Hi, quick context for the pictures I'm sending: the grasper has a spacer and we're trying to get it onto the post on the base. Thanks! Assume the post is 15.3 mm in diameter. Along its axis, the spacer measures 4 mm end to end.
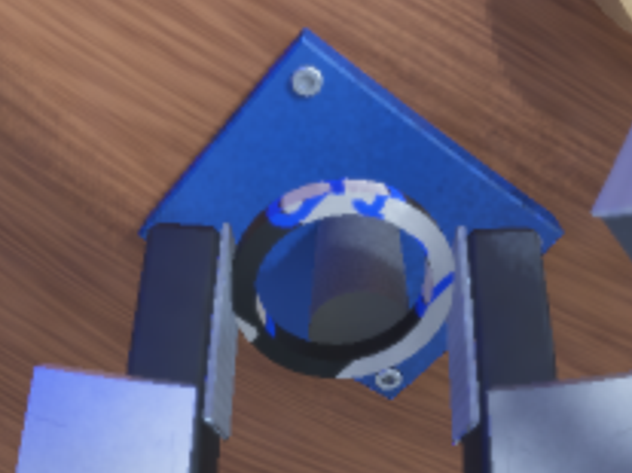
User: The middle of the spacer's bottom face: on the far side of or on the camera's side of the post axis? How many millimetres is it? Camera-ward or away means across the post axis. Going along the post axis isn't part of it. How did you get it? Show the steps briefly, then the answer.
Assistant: Leading end at [341, 276], post at [360, 333]
Gap along the axis ≈ 2.0 mm
Pushed straight on, it lands at [341, 269]
Its miss has a component of 64.5 px towards the camera
Scale that way ≈ 5.59 px/mm
Offset = 64.5 / 5.59 = 11.5 mm
So: camera's side, 11.5 mm

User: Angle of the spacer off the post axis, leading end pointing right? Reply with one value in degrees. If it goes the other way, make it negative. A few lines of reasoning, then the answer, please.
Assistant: Leading end at [341, 276]
10 mm back along its center line: [350, 314]
If it were straight, that would be at [340, 315]
The difference has a component of 9.7 px right
At about 7.94 px/mm, that's 9.7 / 7.94 = 1.2 mm
Its rear end leans asin(1.2 / 10) = 7° that way, so its leading end points left
So: -7
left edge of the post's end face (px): [308, 333]
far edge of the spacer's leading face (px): [342, 360]
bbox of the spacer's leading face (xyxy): [231, 178, 447, 361]
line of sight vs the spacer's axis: 31°
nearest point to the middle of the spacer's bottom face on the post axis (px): [360, 341]
